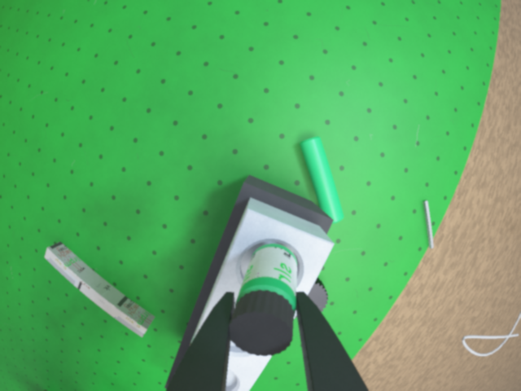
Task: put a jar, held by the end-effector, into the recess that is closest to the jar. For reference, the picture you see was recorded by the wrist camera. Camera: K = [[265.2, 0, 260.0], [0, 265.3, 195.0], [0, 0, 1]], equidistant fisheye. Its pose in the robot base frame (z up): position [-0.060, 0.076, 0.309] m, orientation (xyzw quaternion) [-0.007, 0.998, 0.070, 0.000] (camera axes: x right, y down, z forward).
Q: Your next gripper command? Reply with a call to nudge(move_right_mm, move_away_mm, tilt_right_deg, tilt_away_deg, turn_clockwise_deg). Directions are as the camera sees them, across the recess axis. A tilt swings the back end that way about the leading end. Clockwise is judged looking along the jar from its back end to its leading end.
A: nudge(-2.3, 6.2, 8, -6, 0)
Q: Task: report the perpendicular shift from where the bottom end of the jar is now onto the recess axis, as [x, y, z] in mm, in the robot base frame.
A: [1.6, 6.4, 0.0]
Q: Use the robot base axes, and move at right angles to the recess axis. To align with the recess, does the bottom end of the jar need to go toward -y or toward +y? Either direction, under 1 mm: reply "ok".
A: +y
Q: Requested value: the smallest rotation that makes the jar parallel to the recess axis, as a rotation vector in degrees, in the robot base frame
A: [7, -7, 0]
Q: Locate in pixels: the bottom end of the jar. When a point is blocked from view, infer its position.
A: x=273, y=262
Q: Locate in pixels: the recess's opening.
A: x=270, y=271
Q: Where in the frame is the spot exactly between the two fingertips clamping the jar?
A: x=265, y=297
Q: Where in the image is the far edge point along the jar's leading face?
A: x=275, y=278
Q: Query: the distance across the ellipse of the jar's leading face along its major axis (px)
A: 38
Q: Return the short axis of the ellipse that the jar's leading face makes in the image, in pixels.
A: 32
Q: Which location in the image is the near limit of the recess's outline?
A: x=267, y=242
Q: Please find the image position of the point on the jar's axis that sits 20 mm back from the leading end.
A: x=269, y=285
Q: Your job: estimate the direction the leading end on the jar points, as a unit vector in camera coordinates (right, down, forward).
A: [0.13, -0.26, 0.96]
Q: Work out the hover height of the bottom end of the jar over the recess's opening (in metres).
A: 0.0040
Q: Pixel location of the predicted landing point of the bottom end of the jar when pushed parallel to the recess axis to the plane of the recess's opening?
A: x=273, y=259
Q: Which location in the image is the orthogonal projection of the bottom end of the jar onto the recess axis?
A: x=270, y=274
